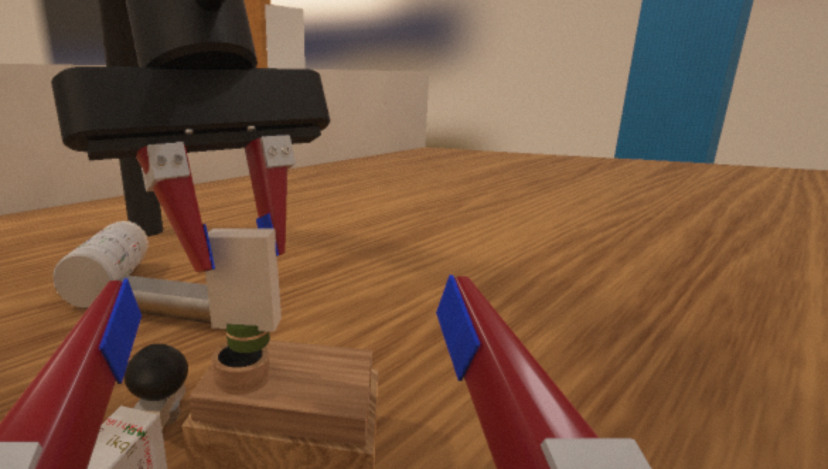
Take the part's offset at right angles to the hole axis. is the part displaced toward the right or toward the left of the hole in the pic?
toward the right

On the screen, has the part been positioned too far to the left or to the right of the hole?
It has been positioned too far to the right.

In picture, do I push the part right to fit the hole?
No
